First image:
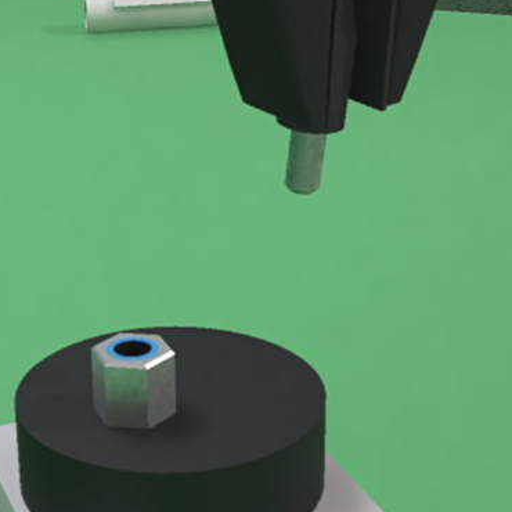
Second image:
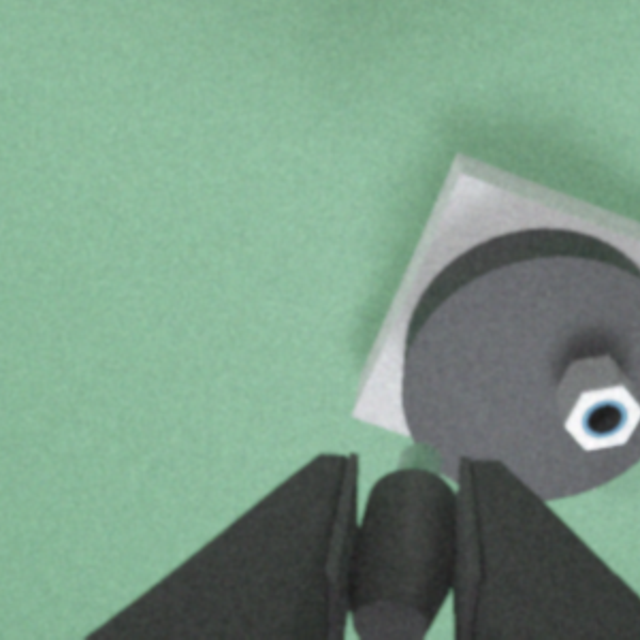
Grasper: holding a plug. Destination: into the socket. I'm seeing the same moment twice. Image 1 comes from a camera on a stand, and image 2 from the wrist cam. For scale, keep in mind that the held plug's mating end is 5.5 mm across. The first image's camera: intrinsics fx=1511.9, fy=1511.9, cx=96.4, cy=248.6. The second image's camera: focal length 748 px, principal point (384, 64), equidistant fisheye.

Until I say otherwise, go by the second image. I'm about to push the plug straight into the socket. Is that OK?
Not yet. Tilt the plug's back end 3° right and 6° away from the camera, pivoting on its leading end. Move the plug 26.1 mm right and 13.9 mm away from the camera. Then slide it straight in.
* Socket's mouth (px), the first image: (132, 348)
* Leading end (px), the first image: (301, 190)
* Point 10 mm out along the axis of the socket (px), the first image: (130, 288)
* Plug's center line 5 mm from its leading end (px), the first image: (305, 159)
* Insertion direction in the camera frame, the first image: [0.04, 0.92, 0.38]
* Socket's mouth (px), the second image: (604, 419)
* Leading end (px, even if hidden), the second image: (421, 458)
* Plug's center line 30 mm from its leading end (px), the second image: (392, 613)
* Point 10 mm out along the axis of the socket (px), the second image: (618, 454)
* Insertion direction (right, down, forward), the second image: [0.06, -0.10, 0.99]
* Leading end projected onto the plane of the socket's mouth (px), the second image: (423, 380)
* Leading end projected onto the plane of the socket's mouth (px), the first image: (300, 309)
